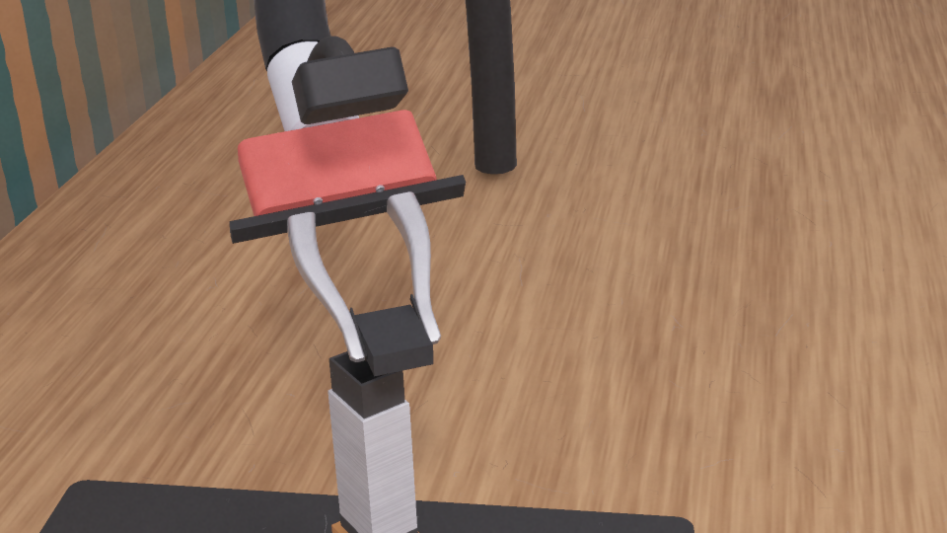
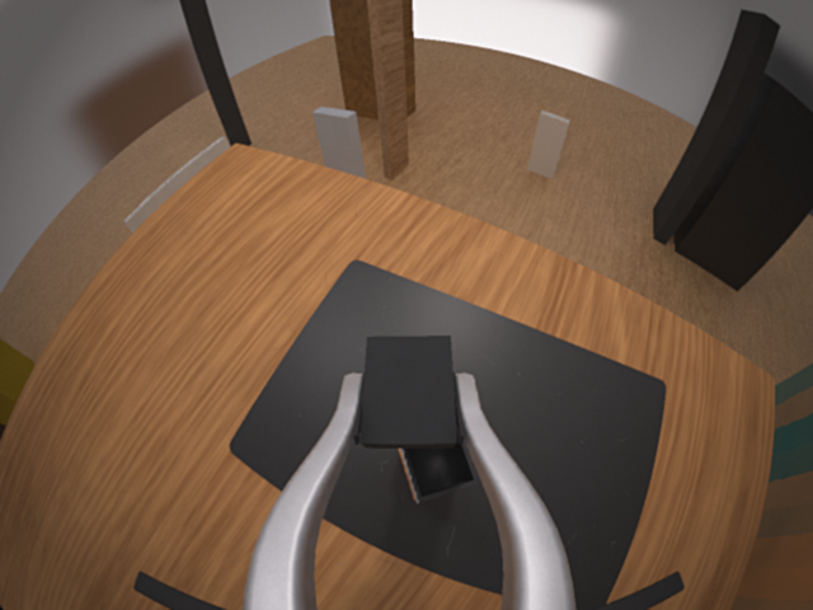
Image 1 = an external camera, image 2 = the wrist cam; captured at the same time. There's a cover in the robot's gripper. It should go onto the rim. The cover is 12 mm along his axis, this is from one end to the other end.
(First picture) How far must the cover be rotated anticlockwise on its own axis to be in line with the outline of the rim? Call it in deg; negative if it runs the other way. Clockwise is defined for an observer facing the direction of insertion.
+16
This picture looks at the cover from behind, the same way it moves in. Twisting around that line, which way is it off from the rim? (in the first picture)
Clockwise.
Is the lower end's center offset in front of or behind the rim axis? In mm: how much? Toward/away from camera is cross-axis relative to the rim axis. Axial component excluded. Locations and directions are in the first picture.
18 mm in front
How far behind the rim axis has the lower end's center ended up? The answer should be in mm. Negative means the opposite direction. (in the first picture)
-18
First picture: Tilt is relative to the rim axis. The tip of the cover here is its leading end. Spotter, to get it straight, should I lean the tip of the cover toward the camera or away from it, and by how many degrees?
Toward the camera, 2°
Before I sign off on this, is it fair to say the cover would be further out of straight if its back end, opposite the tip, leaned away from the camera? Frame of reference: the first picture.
No
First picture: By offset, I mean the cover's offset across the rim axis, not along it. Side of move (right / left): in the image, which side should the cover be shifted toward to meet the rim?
Left
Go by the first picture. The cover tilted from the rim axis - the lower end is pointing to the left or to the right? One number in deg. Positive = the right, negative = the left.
-1
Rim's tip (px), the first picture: [365, 364]
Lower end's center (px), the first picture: [393, 349]
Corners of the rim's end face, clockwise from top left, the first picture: [328, 358], [369, 342], [403, 369], [361, 386]
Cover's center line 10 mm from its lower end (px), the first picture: [392, 333]
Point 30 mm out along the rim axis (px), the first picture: [361, 315]
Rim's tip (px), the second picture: [437, 455]
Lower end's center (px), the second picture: [409, 397]
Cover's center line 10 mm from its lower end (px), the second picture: [408, 389]
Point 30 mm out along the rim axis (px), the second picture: [441, 449]
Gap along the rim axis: 19 mm
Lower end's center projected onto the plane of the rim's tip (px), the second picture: [411, 408]
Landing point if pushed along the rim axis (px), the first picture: [395, 380]
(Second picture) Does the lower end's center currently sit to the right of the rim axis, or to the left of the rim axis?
Left
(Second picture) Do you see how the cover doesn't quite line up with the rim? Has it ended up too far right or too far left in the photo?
It's ended up too far left.
